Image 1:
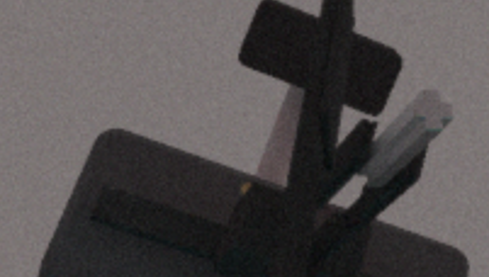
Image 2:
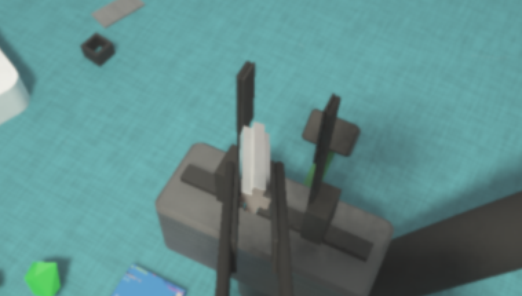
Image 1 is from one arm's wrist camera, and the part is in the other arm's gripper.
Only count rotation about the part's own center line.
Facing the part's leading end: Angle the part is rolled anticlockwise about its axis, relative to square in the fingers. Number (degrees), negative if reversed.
19
